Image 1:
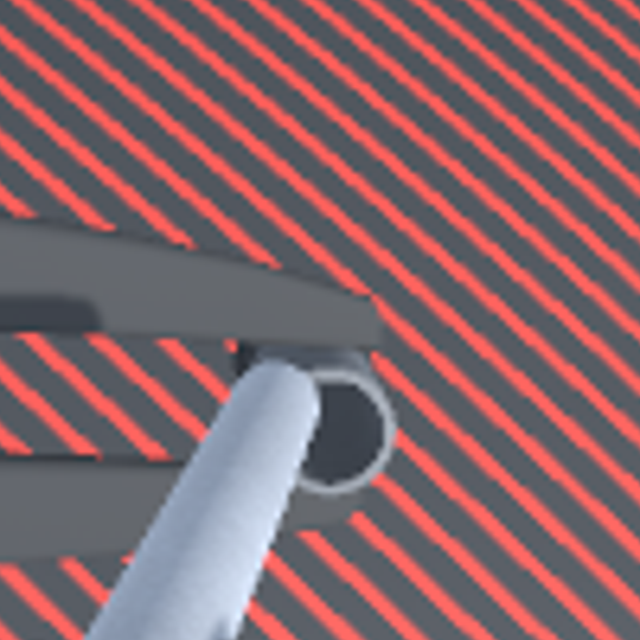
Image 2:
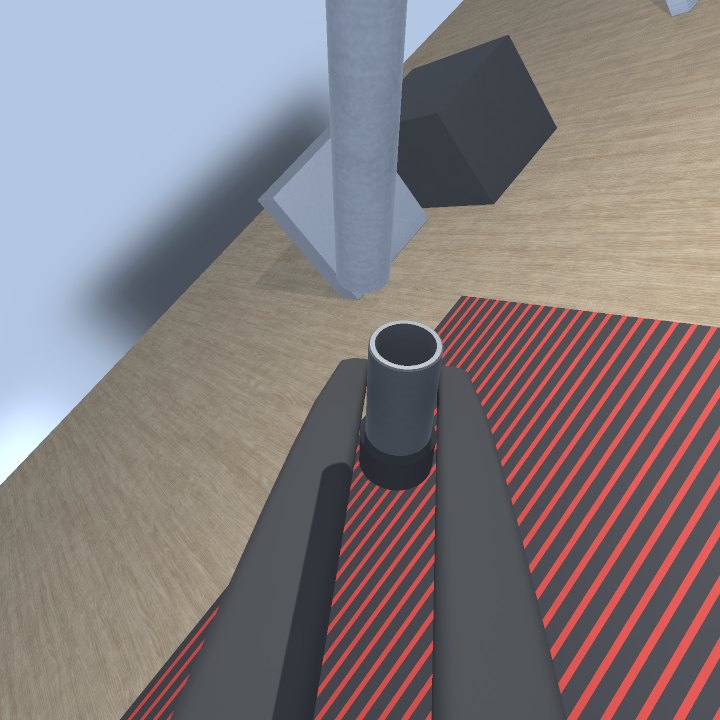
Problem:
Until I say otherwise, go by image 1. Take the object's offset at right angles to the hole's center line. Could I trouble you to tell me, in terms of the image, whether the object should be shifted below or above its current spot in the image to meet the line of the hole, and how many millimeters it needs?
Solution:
Below, 9.9 mm
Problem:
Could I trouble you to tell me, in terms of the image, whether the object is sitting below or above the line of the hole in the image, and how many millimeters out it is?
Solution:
Above, 9.9 mm
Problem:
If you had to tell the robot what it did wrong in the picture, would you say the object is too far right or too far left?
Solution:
I'd say it's too far left.
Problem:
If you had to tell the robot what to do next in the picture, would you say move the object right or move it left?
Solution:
I'd say move it right.
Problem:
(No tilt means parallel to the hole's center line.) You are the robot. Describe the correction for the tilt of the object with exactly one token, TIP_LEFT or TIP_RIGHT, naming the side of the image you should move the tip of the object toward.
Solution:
TIP_LEFT
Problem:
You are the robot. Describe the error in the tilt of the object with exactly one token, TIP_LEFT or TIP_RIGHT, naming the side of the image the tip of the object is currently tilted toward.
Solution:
TIP_RIGHT
